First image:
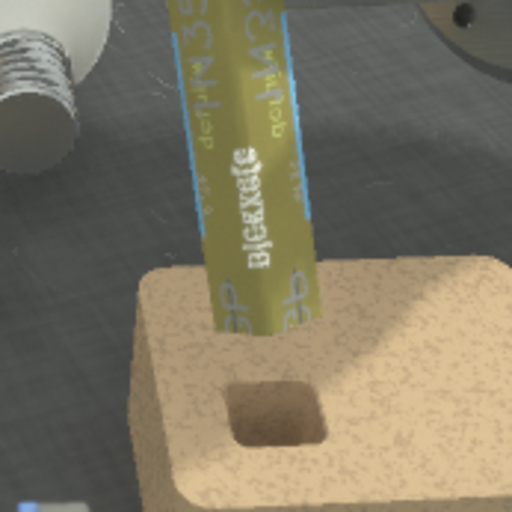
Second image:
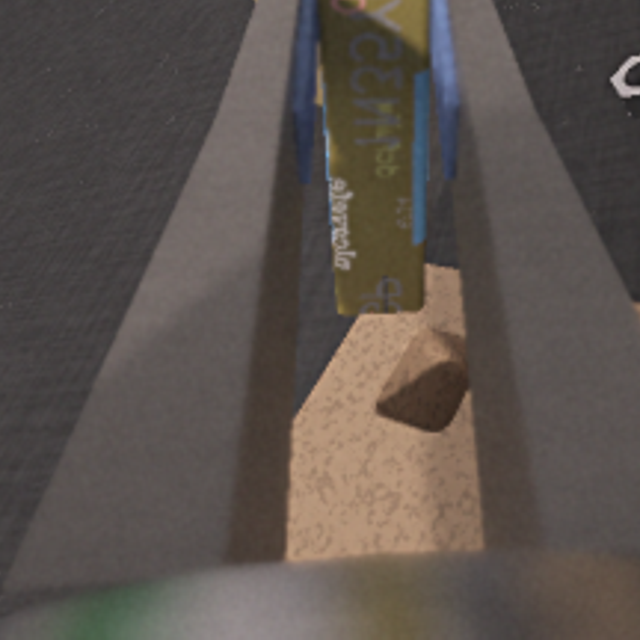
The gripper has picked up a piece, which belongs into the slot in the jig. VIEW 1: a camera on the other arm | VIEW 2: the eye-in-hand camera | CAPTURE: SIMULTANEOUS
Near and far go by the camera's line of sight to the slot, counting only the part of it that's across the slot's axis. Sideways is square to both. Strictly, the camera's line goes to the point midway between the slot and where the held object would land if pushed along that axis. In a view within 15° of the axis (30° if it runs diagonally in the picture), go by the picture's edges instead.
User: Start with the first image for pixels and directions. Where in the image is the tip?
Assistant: (268, 322)

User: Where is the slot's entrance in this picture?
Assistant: (274, 411)

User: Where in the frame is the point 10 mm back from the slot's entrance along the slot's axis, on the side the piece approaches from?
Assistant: (281, 372)

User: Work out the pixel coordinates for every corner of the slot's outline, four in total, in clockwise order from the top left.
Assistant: (220, 381), (311, 377), (329, 442), (235, 446)

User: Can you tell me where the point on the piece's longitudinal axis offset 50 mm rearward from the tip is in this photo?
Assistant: (230, 41)

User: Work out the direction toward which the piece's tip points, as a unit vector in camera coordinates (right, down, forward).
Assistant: [0.19, 0.93, 0.32]

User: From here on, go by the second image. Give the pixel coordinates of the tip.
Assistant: (380, 275)

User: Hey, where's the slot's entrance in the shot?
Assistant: (429, 375)

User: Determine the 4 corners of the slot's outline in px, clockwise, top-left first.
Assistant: (418, 323), (490, 341), (442, 435), (368, 409)

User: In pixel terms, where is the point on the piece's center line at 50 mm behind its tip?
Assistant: (375, 56)

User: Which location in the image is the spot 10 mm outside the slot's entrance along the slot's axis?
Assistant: (402, 340)

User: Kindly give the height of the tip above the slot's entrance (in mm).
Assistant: 22 mm

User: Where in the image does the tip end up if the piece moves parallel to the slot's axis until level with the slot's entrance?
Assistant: (440, 356)

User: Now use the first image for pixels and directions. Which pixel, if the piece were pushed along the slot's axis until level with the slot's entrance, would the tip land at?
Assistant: (253, 411)

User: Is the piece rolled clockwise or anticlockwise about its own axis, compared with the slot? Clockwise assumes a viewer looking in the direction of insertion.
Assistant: Anticlockwise

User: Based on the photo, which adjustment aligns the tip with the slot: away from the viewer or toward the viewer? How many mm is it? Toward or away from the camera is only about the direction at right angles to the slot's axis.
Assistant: Away, 1 mm

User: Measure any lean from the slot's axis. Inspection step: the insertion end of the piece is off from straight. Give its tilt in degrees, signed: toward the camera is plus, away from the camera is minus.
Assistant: 25°

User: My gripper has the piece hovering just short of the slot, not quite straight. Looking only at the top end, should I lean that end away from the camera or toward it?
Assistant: Toward the camera.

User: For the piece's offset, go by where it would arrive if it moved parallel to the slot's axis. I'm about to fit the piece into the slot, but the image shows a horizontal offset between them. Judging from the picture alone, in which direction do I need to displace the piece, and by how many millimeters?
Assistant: Right, 4 mm.

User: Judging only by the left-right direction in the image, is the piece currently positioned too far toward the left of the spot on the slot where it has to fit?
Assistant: Yes

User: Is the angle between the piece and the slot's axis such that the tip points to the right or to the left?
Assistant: Right

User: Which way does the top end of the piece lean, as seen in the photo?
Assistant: Left
